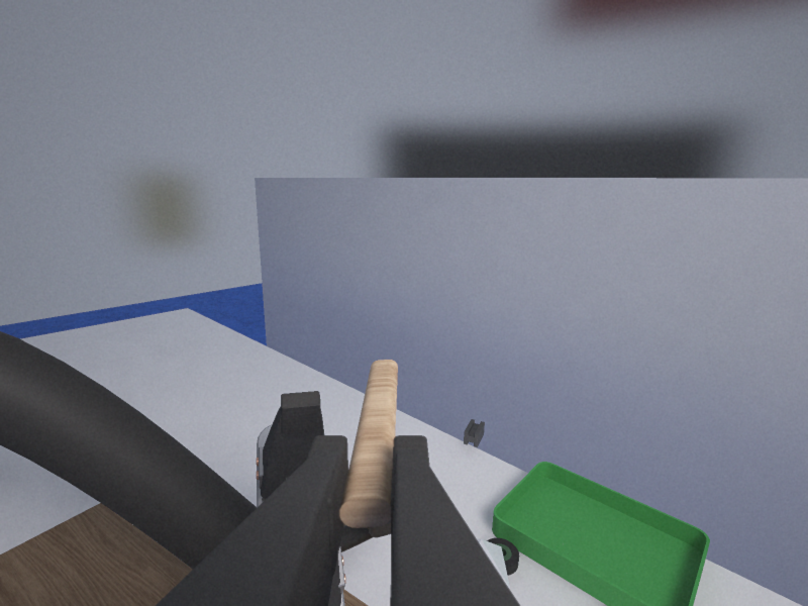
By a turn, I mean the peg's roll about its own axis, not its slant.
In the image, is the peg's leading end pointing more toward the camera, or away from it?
away
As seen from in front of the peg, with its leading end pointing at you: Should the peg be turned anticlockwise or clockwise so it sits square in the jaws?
anticlockwise
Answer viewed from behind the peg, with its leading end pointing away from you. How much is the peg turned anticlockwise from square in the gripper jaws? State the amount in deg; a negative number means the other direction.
+3.8
